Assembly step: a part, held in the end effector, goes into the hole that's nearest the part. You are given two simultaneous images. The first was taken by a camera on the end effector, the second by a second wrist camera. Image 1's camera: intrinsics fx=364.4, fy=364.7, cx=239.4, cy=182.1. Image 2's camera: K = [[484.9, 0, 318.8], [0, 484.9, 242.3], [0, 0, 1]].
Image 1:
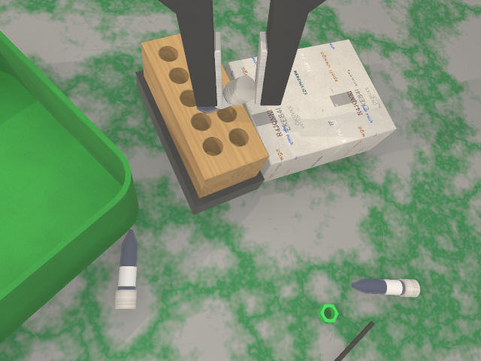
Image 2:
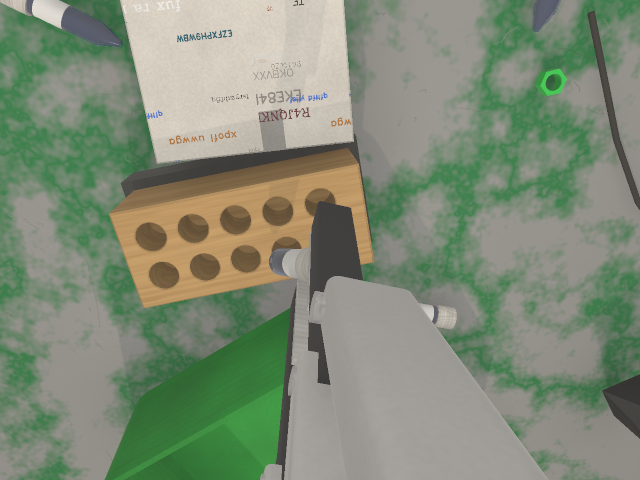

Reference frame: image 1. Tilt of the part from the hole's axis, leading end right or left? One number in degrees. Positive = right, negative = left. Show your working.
Leading end at [198, 107]
30 mm back along its center line: [231, 94]
If it were straight, that would be at [204, 70]
The difference has a component of 30.7 px right
At about 2.34 px/mm, that's 30.7 / 2.34 = 13.1 mm
Its back end leans asin(13.1 / 30) = 26° that way, so its leading end points left
Final answer: -26

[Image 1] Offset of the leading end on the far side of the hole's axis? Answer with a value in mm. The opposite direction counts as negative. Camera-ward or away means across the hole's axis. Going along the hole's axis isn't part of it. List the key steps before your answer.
Image 1: leading end at [198, 107], hole at [201, 121]
Image 2: leading end at [273, 260], hole at [286, 251]
Let g be the gap along the axis, d the offset away from image 1's camera, and s the offset to the right in image 1
s ≈ -2.7 mm
In image 1 it looks 6.3 mm out along the axis: 0.5 g + 0.87 d + 0.01 s = 6.3
In image 2 it looks 3.2 mm out along the axis: 0.38 g - 0.34 d - 0.86 s = 3.2
Solving: g = 5.8 mm, d = 3.9 mm
Final answer: +3.9

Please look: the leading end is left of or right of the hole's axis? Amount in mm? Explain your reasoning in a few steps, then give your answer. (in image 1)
Leading end at [198, 107], hole at [201, 121]
Gap along the axis ≈ 5.9 mm
Pushed straight in, it lands at [197, 113]
Its miss has a component of 5.2 px left
Scale that way ≈ 1.96 px/mm
Offset = 5.2 / 1.96 = 2.7 mm
Final answer: Left, 2.7 mm

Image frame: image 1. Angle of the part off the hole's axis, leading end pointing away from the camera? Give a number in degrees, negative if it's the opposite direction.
+14
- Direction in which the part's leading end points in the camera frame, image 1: [-0.57, 0.02, 0.82]
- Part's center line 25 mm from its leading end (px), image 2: [302, 264]
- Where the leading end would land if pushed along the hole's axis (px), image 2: [273, 254]
